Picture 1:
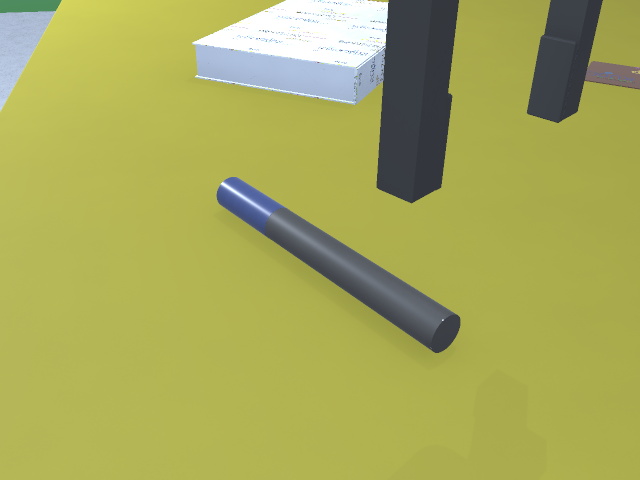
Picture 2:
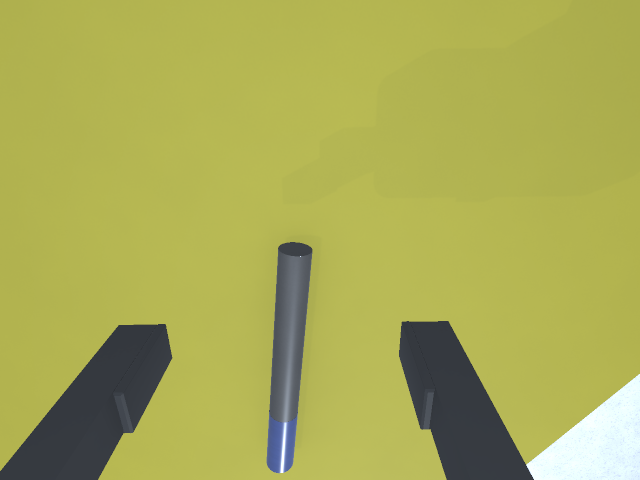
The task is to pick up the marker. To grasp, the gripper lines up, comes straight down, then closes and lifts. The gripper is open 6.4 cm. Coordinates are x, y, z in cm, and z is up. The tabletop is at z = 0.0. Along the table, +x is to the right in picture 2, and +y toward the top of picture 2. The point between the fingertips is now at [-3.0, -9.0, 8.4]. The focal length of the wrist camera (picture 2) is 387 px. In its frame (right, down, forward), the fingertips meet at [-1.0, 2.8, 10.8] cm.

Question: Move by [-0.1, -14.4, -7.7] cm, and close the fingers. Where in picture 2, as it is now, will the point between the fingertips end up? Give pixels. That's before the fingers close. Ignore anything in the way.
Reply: [301, 456]

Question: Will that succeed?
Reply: Yes.

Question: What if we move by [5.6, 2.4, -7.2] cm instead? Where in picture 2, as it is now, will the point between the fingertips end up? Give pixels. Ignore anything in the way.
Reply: [428, 188]

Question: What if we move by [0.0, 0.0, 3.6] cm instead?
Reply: [270, 454]

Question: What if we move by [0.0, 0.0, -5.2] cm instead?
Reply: [295, 258]

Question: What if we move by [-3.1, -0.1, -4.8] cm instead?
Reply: [216, 266]

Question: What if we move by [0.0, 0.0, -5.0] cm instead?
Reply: [294, 261]

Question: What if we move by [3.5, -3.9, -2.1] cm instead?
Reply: [389, 392]

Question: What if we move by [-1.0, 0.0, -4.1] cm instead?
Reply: [267, 272]
